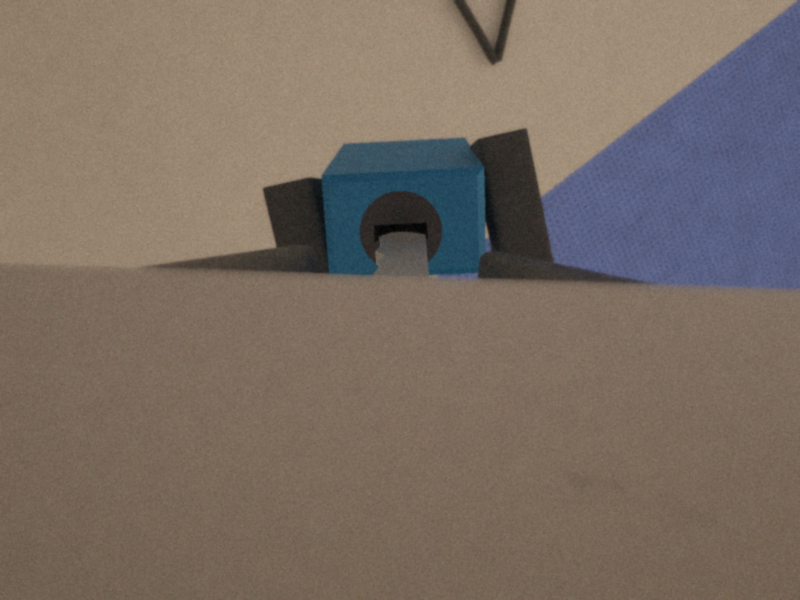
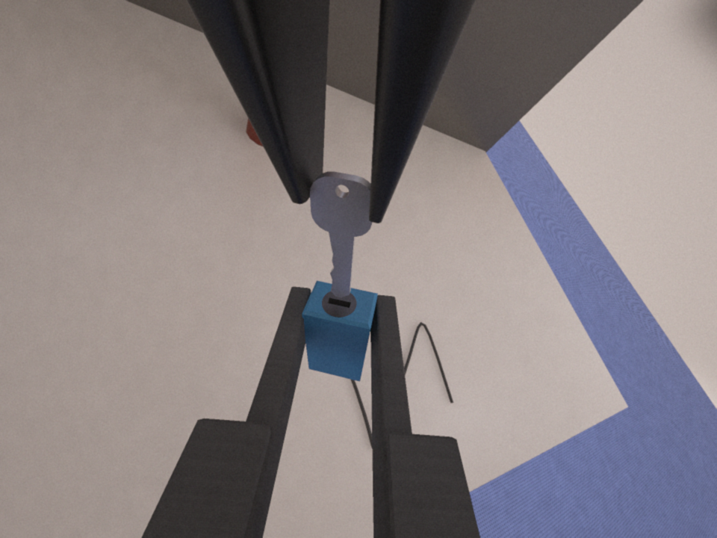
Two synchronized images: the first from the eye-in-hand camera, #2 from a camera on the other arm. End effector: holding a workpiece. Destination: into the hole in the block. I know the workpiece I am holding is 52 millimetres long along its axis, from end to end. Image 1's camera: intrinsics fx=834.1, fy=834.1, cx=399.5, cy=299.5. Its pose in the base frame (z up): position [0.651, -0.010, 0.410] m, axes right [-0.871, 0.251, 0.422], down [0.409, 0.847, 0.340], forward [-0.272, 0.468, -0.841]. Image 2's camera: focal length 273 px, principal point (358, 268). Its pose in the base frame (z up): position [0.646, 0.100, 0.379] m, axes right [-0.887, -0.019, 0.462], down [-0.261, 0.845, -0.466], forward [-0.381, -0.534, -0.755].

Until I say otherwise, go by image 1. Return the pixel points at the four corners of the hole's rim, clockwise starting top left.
(373, 225), (427, 222), (428, 238), (374, 241)
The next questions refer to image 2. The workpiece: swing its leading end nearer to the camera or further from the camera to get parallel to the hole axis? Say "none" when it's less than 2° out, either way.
none
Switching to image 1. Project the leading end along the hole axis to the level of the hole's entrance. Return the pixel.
(399, 232)
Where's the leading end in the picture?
(399, 238)
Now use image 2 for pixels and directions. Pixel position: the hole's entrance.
(339, 302)
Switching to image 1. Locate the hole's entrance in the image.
(400, 232)
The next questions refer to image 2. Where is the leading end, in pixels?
(339, 295)
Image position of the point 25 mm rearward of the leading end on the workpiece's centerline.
(341, 249)
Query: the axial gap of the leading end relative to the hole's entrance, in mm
5.3 mm
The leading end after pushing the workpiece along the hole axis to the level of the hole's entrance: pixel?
(338, 302)
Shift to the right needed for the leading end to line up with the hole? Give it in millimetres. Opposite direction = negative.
0.2
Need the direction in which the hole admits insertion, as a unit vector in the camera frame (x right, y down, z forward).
[-0.08, 0.70, 0.71]
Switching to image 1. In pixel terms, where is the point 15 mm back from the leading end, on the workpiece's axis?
(398, 259)
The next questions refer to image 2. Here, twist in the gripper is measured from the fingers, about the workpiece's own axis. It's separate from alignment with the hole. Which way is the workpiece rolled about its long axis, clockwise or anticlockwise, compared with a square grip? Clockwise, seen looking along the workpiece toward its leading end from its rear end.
Anticlockwise
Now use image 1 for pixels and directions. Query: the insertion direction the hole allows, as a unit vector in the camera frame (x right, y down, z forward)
[0.01, -0.29, 0.96]
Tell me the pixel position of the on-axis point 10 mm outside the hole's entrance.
(400, 244)
